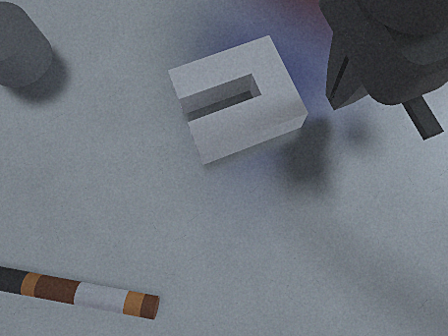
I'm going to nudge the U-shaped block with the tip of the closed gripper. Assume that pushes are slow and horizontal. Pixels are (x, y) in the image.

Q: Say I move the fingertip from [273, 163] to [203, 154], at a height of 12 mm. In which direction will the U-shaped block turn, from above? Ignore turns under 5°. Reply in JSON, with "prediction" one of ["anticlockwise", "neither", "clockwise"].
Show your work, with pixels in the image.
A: In the image, it goes mostly left.
The center of mass is at [239, 98].
The push's line passes below the center of mass.
Pushing left, below the center of mass, turns it clockwise.
Answer: {"prediction": "clockwise"}
